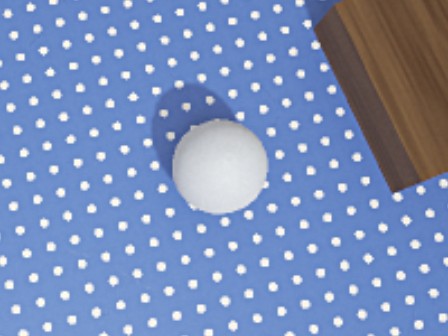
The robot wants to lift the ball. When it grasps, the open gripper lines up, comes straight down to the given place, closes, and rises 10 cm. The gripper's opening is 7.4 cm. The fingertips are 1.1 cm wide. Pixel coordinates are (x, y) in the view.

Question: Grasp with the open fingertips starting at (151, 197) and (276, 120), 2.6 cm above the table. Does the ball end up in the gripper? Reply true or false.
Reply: true
